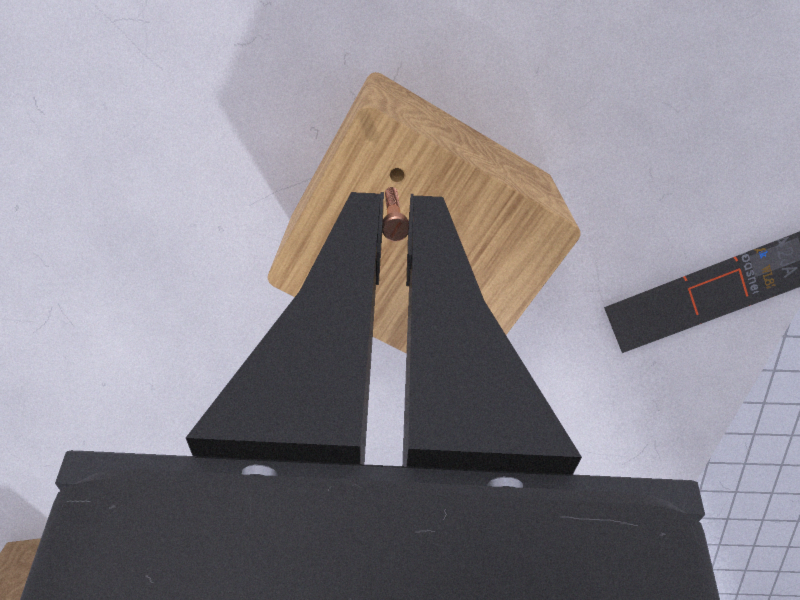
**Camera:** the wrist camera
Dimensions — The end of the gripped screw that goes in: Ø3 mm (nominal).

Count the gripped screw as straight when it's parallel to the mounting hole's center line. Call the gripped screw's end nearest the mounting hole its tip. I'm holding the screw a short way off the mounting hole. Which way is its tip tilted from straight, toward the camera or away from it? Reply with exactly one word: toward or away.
toward
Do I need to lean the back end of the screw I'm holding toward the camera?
Yes.
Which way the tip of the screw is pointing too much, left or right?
It points too much to the left.
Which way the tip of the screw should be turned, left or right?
It should be turned to the right.
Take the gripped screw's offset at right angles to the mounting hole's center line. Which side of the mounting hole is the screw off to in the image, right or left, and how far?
Left, 1.1 mm
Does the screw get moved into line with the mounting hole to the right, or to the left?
right
